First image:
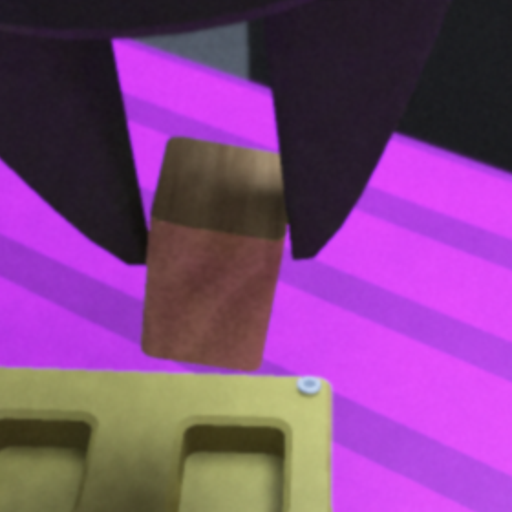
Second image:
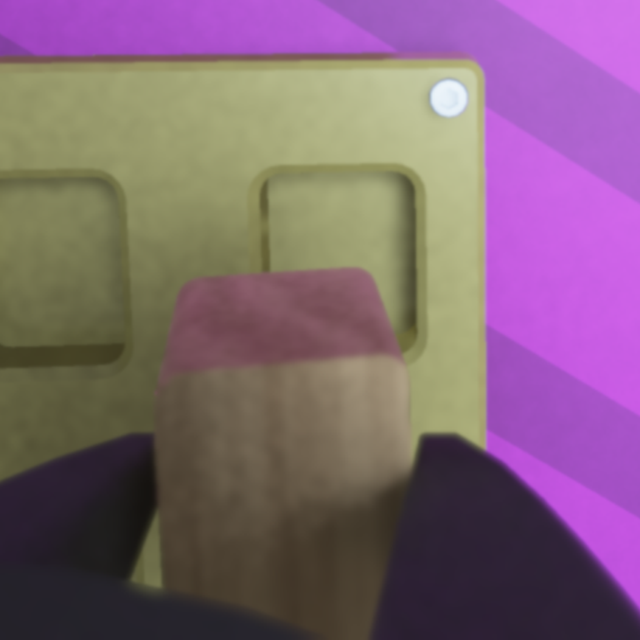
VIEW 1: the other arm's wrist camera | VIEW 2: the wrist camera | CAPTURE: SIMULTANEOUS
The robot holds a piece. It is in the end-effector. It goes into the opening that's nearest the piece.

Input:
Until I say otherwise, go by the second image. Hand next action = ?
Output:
Swing the piece's rear end 8 deg left and 2 deg away from the camera, pivoting on its leading end. Move the piece 2.9 mm right and 2.2 mm towards the camera. Then guide it straight in.
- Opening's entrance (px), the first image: (231, 466)
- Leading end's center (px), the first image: (206, 317)
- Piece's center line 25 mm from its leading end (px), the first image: (222, 202)
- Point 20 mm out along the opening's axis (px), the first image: (228, 400)
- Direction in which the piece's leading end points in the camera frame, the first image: [-0.19, 0.68, 0.71]
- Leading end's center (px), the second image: (281, 389)
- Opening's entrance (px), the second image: (338, 268)
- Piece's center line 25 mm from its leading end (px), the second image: (287, 495)
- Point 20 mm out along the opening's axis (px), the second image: (327, 312)
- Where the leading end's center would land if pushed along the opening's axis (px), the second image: (316, 277)
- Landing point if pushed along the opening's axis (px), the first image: (215, 470)

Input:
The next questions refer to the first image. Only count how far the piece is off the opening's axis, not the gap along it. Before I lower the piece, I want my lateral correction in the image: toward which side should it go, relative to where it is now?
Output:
The right.

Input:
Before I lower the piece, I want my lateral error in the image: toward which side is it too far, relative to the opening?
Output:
The left.
